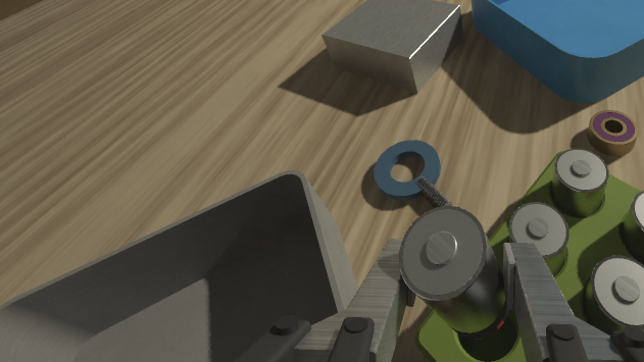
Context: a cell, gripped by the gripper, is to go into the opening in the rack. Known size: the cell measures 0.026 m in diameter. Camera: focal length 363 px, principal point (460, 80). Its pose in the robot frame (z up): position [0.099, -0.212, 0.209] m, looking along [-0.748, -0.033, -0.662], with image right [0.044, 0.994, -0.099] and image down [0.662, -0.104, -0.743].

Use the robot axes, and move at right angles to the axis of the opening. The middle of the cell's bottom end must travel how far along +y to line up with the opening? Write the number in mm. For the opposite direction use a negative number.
3

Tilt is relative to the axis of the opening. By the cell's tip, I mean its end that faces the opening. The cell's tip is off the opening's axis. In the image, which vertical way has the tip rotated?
Up

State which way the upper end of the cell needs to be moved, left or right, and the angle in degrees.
Right, 7 degrees

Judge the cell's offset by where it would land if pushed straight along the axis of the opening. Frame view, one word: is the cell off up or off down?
up

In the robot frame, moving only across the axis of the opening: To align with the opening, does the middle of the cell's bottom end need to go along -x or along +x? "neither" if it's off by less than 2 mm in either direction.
neither

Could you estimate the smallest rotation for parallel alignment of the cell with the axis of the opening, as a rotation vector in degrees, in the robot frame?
[-7, -3, 0]

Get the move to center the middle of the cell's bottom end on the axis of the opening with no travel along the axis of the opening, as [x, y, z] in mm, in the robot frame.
[0.9, 2.5, 0.0]
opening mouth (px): (486, 322)
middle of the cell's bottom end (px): (475, 298)
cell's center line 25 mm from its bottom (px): (461, 277)
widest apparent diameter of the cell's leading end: 78 px
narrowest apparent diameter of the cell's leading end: 67 px
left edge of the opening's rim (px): (455, 323)
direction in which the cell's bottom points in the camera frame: [0.22, 0.69, 0.69]

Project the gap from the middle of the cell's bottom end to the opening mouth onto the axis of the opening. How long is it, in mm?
Hard to tell from nearly end-on: roughly 11 to 31 mm. A side view would settle it.
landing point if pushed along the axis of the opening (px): (480, 320)
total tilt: 8°
